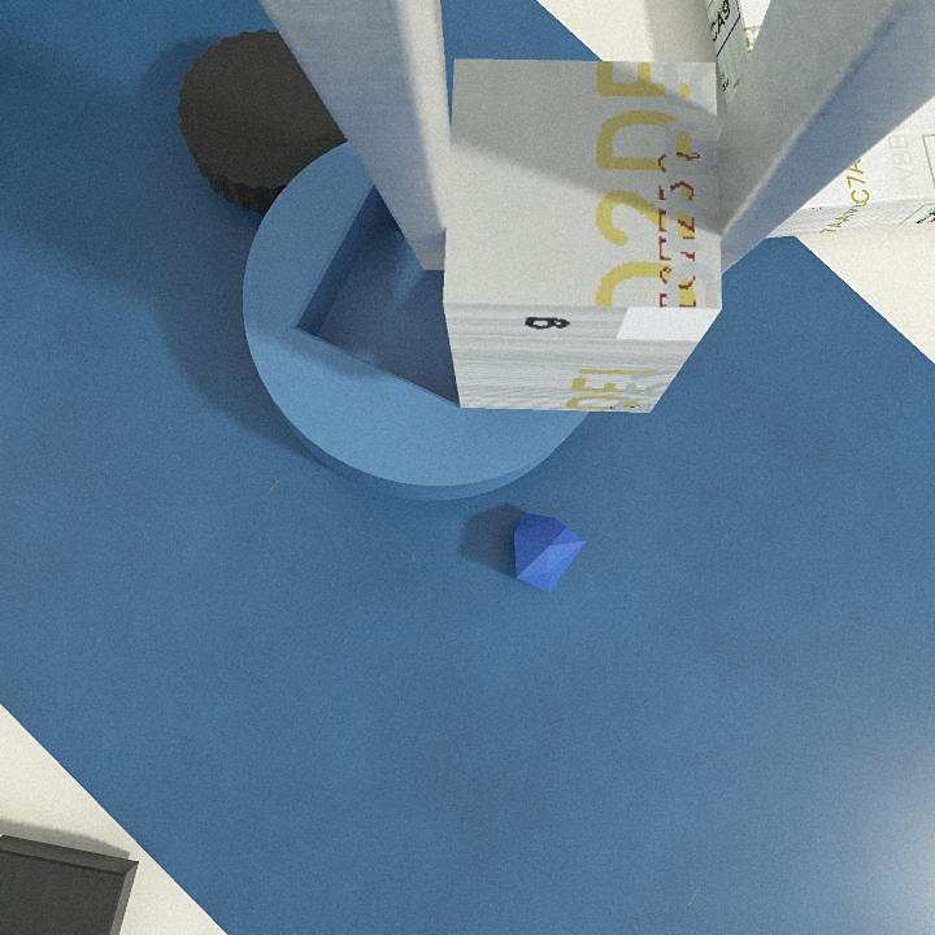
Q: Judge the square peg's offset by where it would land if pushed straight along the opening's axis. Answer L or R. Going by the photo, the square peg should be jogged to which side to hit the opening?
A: L
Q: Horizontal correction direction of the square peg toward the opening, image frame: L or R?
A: L
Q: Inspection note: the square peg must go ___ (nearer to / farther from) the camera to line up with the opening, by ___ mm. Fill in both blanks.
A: Farther from, 8.7 mm
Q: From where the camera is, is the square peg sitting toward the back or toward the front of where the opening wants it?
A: front
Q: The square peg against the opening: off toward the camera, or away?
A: toward the camera
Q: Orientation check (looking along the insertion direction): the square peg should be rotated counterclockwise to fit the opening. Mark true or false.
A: False
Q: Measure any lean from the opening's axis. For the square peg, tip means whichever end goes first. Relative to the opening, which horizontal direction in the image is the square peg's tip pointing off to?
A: Right
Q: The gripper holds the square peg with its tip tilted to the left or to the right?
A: The tip is tilted to the right.
